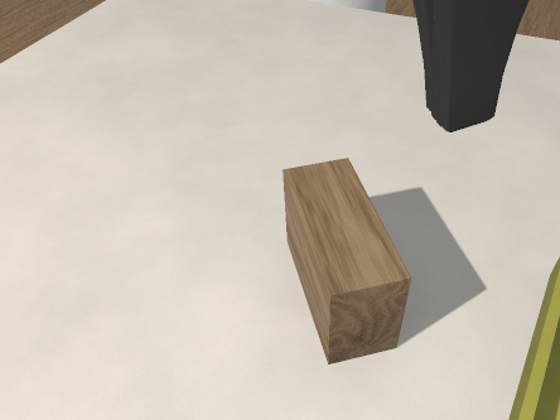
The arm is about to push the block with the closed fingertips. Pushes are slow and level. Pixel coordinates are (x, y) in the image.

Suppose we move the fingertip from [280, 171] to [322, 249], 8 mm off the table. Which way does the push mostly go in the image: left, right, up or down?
down

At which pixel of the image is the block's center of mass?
[338, 257]

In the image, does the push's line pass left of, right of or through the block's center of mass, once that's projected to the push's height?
Through it

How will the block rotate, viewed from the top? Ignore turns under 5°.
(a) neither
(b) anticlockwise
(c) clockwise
a
